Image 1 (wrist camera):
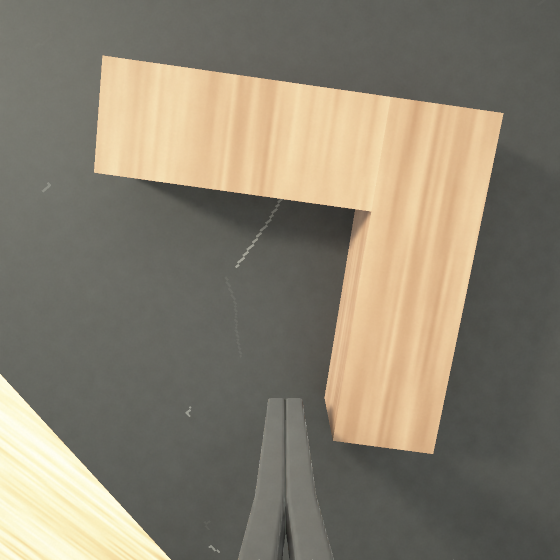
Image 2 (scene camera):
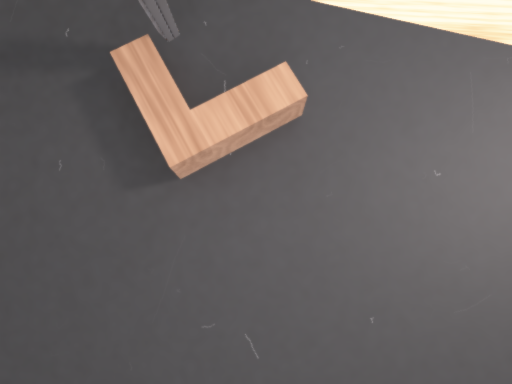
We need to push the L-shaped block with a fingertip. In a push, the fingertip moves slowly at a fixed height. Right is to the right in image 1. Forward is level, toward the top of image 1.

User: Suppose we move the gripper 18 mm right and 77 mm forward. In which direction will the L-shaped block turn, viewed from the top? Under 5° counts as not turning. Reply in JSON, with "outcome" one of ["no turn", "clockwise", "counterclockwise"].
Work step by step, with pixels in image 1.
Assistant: The push goes from [285, 419] to [361, 110].
In image 1, it goes mostly up.
The center of mass is at [334, 219].
The push's line passes through the center of mass.
Pushing up, through the center of mass, slides it with almost no turn.
Answer: {"outcome": "no turn"}
